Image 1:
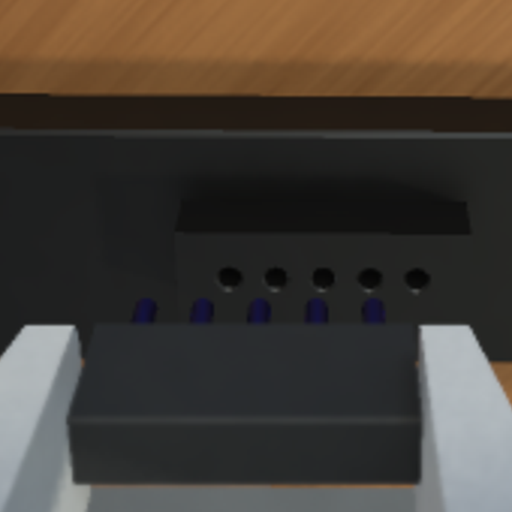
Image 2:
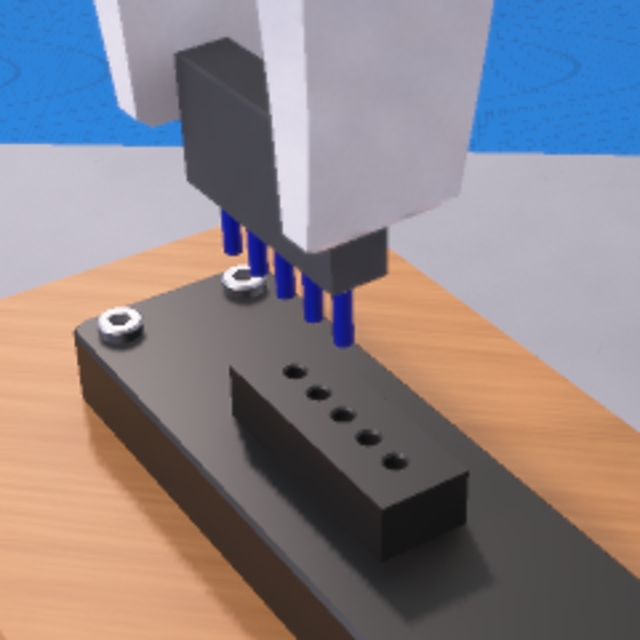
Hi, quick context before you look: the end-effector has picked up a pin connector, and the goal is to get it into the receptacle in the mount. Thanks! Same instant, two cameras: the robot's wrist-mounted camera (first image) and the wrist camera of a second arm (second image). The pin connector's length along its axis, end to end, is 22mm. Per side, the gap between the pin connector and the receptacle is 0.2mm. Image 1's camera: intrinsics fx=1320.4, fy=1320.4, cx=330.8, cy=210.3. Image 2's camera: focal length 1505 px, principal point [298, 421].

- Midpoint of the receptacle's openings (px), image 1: [323, 280]
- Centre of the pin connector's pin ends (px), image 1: [259, 307]
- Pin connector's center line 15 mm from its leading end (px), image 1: [250, 402]
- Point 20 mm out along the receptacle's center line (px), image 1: [320, 385]
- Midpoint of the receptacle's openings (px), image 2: [343, 414]
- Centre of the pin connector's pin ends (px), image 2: [286, 294]
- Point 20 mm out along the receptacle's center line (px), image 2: [341, 263]
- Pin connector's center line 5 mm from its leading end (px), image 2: [283, 250]
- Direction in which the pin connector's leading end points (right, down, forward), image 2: [0.04, 0.79, 0.61]
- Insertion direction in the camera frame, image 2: [0.03, 0.79, 0.61]
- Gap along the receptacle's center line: 22.8 mm
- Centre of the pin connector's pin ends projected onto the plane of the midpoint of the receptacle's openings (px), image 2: [292, 472]
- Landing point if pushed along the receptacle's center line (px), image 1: [271, 195]

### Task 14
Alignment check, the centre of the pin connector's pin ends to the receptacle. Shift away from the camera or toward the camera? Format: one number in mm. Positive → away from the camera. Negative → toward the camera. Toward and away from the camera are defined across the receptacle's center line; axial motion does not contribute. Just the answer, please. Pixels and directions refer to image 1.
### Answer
9.9

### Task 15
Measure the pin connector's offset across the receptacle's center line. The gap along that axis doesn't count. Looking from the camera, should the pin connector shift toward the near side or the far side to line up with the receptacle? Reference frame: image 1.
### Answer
Far side

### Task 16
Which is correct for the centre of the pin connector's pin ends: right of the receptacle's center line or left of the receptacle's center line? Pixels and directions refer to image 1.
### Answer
Left
